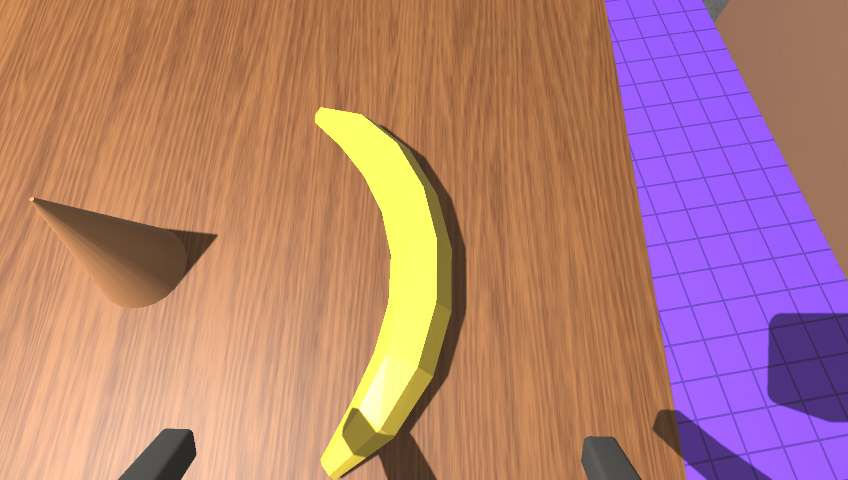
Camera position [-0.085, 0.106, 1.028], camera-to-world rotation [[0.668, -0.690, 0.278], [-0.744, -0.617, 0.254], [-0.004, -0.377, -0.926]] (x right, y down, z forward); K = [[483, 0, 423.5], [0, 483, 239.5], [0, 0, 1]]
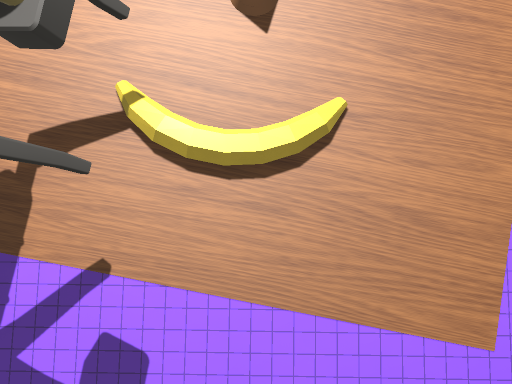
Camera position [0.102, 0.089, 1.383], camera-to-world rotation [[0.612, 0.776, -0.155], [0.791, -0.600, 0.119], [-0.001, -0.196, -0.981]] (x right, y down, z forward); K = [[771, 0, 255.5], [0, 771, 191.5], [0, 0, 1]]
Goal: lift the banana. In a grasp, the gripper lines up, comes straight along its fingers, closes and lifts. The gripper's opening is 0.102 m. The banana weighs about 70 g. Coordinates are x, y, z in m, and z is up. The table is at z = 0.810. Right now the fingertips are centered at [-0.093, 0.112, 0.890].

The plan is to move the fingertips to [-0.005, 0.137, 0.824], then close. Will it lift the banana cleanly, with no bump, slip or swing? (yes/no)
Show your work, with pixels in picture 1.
Open fingertips: [380, 246] and [605, 249]
Their height above the table: 0.014 m
Way in: clear.
The fingers overlap it by 0.017 m from their tips.
Width at the pads: 0.027 m
Once gripped, the pads press on it head-on.
Weight: about 70 g
Center of mass: [396, 255]
The pads can hold that.
Answer: yes
